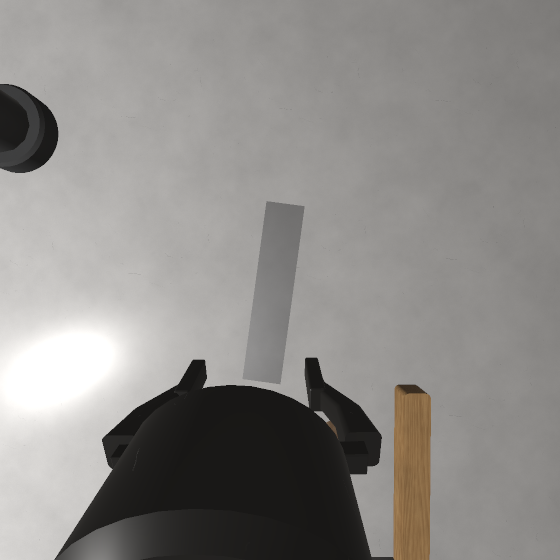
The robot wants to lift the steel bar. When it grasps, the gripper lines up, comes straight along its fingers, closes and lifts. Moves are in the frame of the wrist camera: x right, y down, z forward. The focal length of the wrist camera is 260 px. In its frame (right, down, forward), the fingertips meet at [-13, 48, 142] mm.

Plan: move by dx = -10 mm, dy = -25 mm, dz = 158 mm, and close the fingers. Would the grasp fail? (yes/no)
yes

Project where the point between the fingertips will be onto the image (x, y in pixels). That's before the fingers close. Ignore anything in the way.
[259, 300]

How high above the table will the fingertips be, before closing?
-2 mm

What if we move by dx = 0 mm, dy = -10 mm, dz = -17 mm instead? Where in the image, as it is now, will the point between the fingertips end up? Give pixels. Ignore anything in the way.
[252, 359]

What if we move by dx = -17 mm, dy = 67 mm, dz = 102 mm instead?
[247, 402]

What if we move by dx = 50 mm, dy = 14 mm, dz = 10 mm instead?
[341, 385]

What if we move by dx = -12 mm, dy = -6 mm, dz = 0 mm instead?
[233, 357]
